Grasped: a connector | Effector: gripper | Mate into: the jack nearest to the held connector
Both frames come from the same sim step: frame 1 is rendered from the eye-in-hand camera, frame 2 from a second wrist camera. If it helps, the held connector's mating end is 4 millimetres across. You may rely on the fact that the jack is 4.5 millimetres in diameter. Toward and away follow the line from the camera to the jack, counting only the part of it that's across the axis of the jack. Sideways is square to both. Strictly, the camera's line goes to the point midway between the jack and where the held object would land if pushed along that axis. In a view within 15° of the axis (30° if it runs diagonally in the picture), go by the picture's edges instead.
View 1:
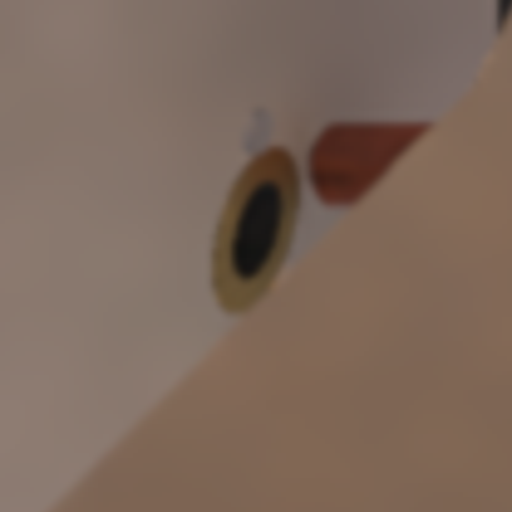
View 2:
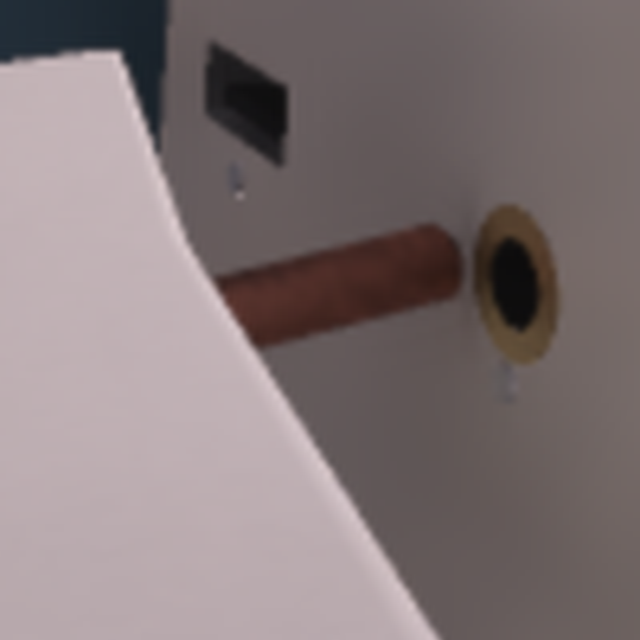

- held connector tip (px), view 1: (322, 164)
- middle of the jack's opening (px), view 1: (256, 229)
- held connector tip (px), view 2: (450, 258)
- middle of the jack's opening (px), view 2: (515, 284)
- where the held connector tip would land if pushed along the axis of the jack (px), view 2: (458, 257)
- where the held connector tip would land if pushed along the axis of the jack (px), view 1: (315, 162)
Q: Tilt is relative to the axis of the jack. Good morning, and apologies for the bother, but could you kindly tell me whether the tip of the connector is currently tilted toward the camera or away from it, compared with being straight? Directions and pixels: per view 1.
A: Away
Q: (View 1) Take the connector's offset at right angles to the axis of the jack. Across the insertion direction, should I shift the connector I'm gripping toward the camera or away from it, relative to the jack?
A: I should shift it toward the camera.
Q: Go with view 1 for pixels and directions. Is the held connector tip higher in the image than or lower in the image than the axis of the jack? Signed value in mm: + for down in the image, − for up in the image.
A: -3
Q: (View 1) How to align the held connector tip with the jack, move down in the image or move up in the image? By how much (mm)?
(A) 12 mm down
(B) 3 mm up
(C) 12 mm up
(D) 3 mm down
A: D
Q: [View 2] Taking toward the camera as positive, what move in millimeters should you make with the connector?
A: 5 mm
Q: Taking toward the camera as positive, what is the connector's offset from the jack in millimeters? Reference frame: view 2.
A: -5 mm
